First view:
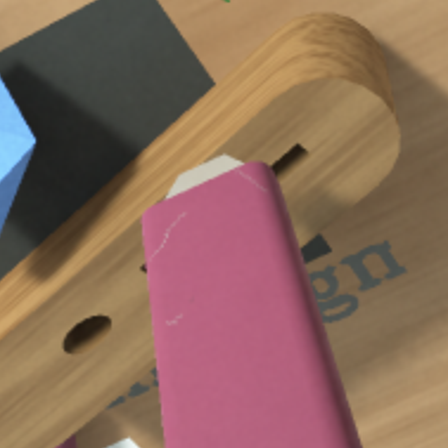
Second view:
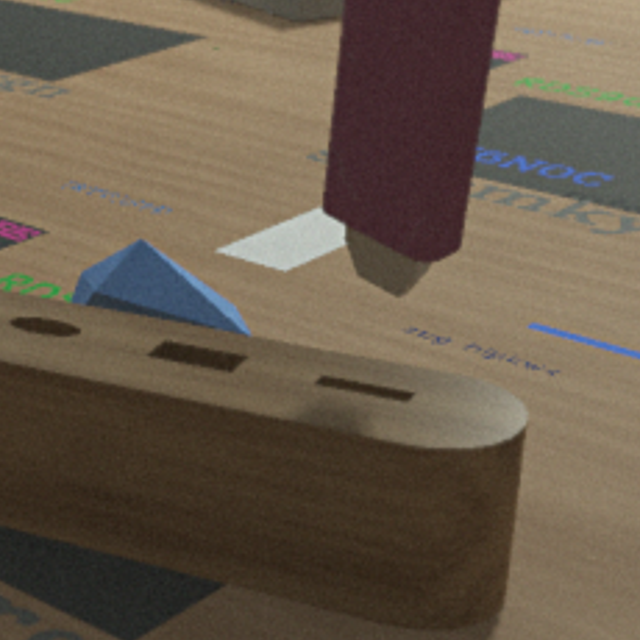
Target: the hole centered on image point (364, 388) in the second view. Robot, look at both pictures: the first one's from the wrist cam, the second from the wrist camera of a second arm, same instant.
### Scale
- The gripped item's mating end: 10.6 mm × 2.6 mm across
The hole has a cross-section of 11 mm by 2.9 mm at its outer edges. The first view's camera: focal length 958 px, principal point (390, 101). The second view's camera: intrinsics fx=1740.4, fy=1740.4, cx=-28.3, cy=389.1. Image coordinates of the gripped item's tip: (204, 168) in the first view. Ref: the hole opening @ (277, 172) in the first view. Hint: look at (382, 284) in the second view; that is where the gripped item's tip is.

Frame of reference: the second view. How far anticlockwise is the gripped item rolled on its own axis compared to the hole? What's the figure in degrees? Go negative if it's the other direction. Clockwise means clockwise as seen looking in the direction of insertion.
-22.5
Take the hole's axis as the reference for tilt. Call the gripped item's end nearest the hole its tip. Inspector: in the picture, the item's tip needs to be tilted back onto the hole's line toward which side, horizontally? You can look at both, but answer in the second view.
Right
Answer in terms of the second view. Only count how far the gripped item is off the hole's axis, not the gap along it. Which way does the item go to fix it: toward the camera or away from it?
Toward the camera, 11.0 mm.
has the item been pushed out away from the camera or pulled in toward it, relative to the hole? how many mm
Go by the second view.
pushed out away from the camera, 11.0 mm
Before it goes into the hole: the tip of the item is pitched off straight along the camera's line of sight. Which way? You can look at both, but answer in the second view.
Away from the lens
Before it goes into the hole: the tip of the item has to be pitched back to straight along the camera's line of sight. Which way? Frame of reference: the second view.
Toward the lens
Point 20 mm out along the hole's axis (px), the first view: (275, 261)
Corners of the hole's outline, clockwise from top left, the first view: (242, 190), (297, 142), (312, 155), (257, 202)
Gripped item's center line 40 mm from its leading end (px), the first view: (254, 409)
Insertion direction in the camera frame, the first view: [-0.09, -0.48, 0.87]
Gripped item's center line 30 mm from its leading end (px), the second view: (414, 46)
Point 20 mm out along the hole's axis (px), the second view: (377, 220)
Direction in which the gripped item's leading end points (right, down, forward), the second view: [0.02, 0.81, 0.59]
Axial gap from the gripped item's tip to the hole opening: 8.4 mm
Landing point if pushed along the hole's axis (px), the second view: (377, 351)
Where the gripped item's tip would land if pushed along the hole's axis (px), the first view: (209, 135)
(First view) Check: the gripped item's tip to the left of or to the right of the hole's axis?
Left
